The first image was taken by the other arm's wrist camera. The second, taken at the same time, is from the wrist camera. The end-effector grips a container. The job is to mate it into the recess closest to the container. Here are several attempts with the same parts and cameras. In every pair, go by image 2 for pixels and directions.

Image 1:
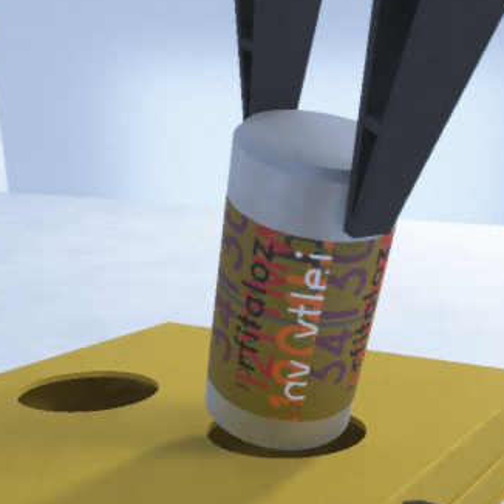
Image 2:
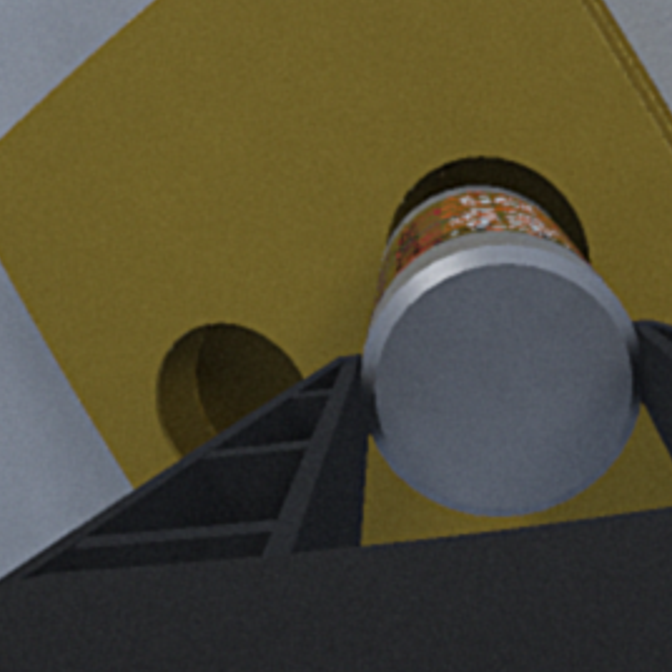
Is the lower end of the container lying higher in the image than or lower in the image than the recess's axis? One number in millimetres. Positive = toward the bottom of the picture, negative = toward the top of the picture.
2.8

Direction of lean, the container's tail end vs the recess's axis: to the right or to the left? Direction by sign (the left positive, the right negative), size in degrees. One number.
-19
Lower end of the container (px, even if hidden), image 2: [477, 282]
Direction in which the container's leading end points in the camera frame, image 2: [-0.08, -0.23, 0.97]

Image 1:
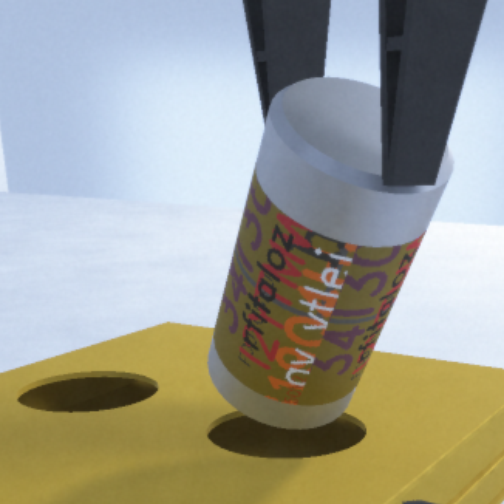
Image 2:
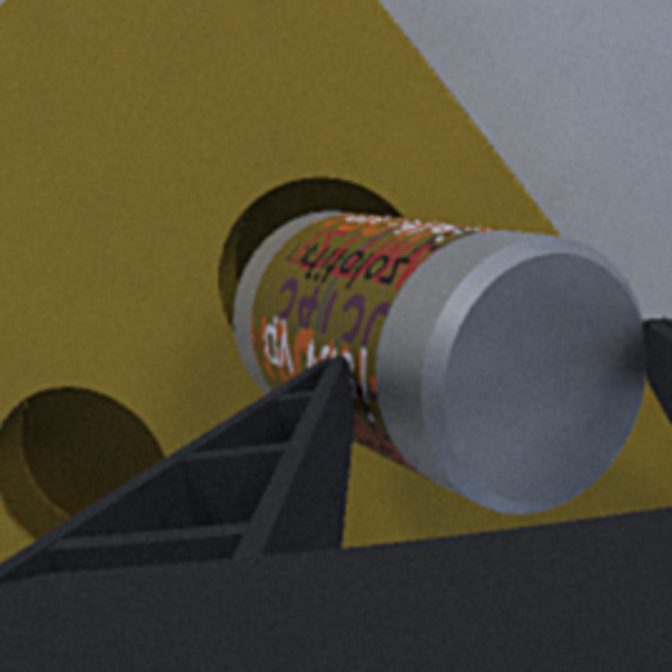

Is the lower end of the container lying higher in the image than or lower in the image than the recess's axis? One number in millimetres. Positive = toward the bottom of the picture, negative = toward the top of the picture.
2.6

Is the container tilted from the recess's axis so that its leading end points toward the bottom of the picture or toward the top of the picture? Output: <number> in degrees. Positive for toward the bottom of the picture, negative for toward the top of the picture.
4

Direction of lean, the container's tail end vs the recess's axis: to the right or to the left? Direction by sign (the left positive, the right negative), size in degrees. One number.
-31
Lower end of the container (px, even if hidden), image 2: [324, 312]
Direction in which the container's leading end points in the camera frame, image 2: [-0.58, -0.13, 0.81]

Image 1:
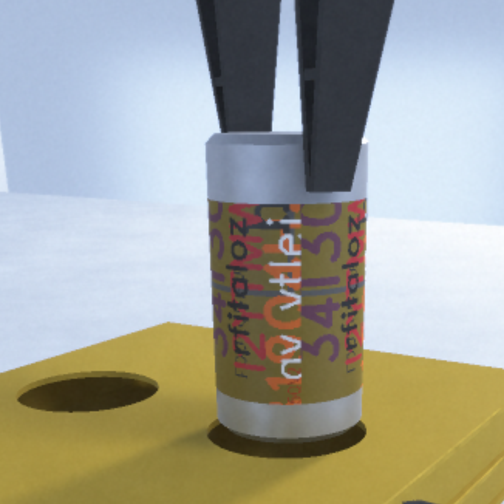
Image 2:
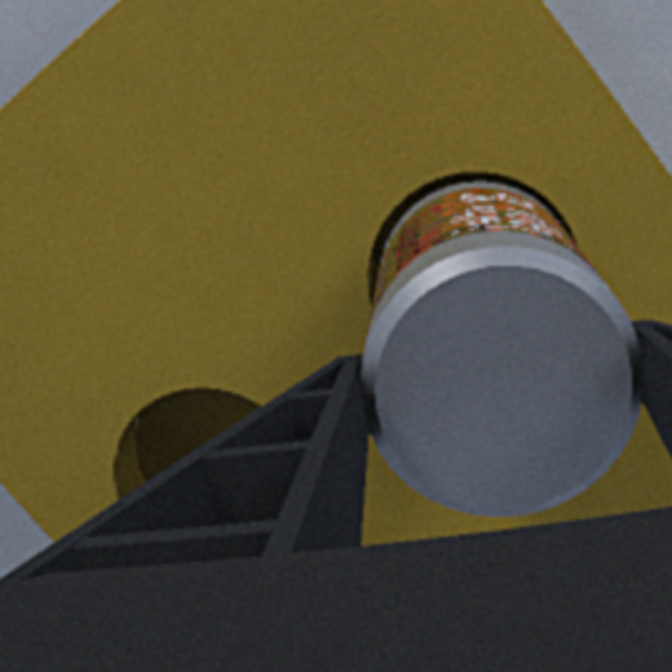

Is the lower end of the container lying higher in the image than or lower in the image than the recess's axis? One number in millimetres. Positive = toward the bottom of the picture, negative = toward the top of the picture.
-0.7

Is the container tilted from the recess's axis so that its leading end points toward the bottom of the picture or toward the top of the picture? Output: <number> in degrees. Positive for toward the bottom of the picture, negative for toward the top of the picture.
0

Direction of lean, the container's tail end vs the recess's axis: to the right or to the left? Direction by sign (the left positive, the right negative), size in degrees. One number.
0
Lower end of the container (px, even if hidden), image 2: [477, 277]
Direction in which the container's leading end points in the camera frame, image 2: [-0.08, -0.24, 0.97]

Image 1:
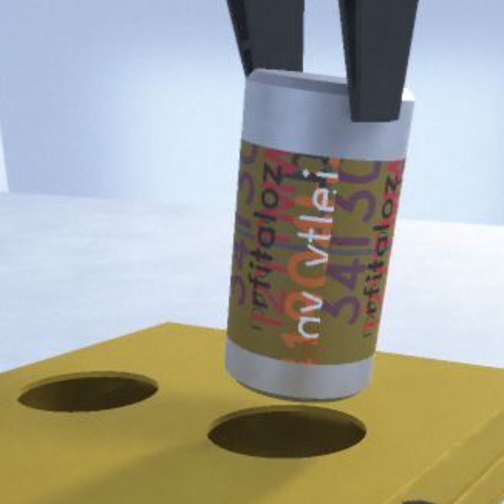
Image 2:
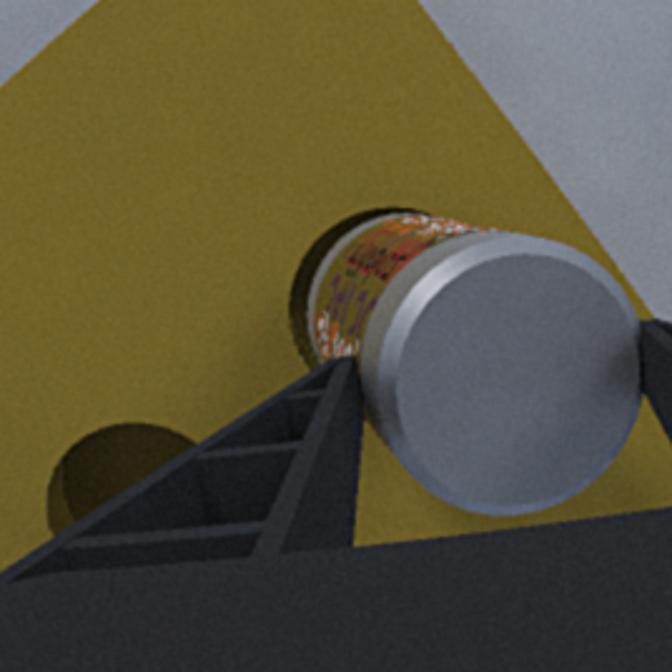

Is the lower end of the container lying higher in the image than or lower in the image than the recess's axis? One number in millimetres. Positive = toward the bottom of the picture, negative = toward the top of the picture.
-2.6

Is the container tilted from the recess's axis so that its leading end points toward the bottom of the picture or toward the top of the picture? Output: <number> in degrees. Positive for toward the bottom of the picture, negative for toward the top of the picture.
4

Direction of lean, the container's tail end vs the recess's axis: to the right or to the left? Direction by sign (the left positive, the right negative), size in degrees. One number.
-6
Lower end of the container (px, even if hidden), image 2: [403, 311]
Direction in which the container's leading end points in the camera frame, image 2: [-0.32, -0.13, 0.94]
